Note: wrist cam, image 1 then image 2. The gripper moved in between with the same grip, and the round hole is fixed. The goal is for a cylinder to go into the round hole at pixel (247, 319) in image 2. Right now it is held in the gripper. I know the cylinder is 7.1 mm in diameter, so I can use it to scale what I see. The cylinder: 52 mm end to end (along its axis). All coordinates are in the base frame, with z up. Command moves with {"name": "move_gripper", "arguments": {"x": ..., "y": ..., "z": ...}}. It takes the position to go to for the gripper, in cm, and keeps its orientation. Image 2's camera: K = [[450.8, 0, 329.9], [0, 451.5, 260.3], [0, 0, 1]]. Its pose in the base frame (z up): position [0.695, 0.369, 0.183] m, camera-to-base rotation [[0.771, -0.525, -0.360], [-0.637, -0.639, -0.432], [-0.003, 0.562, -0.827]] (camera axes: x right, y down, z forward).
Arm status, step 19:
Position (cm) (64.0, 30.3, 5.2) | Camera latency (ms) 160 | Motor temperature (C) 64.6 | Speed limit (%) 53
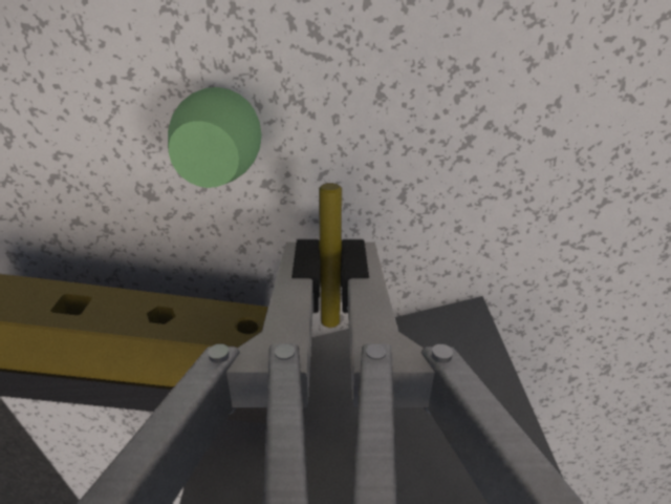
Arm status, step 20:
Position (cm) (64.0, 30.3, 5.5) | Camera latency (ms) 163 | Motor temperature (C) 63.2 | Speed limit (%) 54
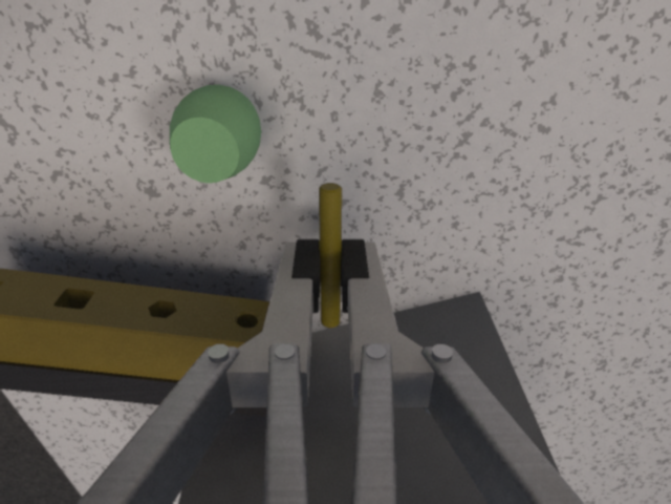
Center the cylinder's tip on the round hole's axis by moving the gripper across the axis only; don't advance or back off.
{"name": "move_gripper", "arguments": {"x": 62.1, "y": 32.5, "z": 5.5}}
